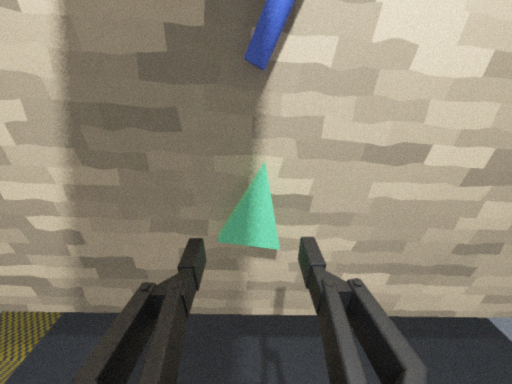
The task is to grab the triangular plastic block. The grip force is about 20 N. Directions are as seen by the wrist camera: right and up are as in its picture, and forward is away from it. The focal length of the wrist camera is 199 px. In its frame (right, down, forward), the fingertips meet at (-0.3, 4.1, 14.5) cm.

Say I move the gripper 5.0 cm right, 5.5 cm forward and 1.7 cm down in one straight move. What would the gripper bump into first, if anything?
Nothing

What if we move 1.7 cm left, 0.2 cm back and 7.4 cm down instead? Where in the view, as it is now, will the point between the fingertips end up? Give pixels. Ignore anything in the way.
(228, 352)

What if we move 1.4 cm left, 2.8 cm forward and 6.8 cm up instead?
(237, 161)

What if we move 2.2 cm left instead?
(221, 248)

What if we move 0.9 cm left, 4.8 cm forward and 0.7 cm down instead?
(243, 241)

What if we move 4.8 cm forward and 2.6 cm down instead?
(253, 261)

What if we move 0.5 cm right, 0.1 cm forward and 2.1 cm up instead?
(259, 219)

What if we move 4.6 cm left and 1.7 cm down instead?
(188, 271)

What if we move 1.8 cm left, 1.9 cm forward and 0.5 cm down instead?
(231, 248)
